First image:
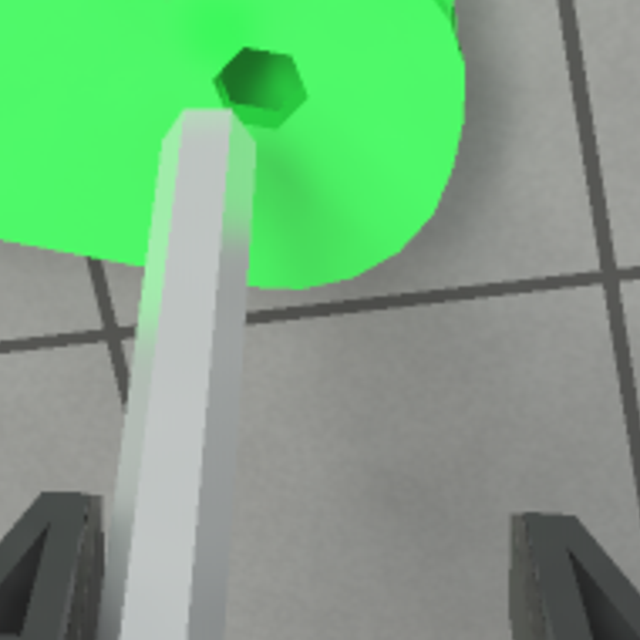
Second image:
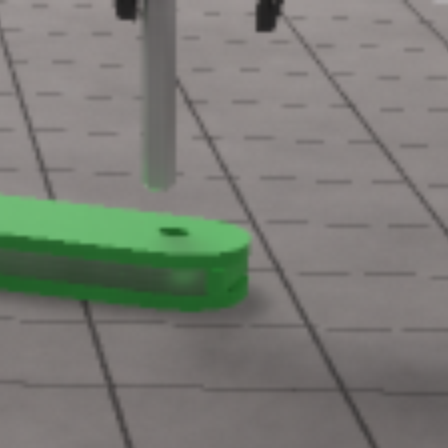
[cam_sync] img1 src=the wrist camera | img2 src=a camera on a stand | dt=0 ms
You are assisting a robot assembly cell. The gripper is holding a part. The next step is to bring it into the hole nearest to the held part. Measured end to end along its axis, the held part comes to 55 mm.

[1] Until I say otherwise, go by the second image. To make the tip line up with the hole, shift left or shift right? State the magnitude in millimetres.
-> Right, 3.2 mm

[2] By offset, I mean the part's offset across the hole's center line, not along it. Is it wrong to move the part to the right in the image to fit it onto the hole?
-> No

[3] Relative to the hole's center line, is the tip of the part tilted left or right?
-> Right

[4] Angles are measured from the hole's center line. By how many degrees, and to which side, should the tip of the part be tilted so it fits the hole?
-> 2° to the left

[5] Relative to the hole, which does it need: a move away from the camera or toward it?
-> toward

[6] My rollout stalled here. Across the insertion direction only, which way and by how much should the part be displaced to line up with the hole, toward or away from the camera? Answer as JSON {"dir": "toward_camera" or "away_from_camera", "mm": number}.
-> {"dir": "toward_camera", "mm": 0.7}

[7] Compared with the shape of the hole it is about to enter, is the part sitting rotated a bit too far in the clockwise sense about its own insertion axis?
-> No

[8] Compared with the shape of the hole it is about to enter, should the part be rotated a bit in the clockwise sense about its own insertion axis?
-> Yes

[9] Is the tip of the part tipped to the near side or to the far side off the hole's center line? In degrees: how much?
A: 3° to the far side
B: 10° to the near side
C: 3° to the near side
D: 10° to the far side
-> D
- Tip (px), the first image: [209, 138]
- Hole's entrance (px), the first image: [260, 88]
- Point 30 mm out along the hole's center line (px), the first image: [248, 333]
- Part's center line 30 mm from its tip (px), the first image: [174, 493]
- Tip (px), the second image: [158, 185]
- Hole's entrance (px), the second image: [173, 231]
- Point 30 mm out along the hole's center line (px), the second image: [180, 67]
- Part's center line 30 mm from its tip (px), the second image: [158, 25]
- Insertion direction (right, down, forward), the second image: [-0.08, 0.89, 0.44]
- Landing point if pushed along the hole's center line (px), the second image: [156, 230]
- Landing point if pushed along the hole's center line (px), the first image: [215, 81]

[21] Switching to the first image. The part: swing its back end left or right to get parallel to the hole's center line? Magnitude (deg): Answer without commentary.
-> 0°

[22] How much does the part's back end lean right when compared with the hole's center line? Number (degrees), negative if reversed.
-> 0
